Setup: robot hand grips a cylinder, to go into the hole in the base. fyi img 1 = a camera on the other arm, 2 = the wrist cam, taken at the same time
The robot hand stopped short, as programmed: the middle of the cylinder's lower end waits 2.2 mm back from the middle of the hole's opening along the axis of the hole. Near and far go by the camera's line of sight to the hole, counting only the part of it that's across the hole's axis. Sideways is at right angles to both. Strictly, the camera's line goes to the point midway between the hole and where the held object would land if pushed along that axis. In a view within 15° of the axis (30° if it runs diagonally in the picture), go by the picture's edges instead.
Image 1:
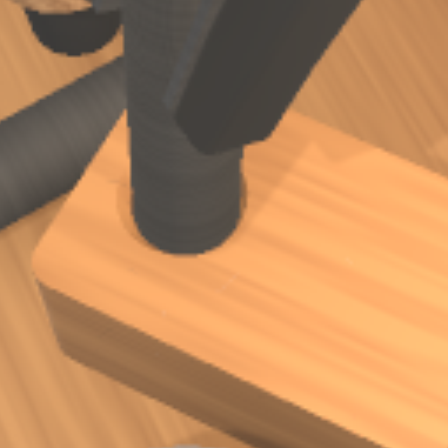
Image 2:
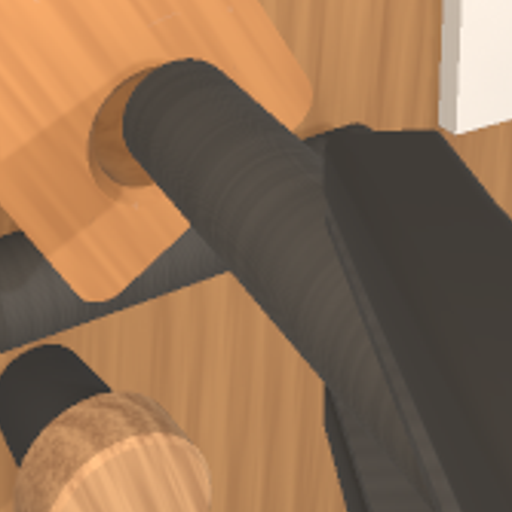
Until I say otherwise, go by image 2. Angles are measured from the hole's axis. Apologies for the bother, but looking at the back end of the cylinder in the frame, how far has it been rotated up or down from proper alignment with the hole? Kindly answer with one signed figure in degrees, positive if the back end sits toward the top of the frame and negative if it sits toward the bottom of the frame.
-5°
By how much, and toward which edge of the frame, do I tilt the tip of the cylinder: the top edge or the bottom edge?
5° toward the bottom edge
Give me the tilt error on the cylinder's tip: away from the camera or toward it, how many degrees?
Away from the camera, 2°
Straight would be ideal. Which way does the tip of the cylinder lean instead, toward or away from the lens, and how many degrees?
Away from the lens, 2°
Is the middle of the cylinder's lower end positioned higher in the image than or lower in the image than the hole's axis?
Higher
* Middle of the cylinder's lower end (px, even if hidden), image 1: (186, 216)
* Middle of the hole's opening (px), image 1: (182, 195)
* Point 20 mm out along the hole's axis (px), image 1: (173, 132)
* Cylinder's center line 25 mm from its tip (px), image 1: (186, 123)
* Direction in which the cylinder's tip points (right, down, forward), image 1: [-0.07, 0.54, 0.84]
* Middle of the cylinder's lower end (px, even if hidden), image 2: (172, 109)
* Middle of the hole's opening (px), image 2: (155, 136)
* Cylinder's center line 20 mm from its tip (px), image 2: (243, 180)
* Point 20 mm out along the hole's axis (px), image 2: (235, 200)
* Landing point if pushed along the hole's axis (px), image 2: (164, 103)
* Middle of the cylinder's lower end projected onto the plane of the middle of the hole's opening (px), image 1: (187, 223)
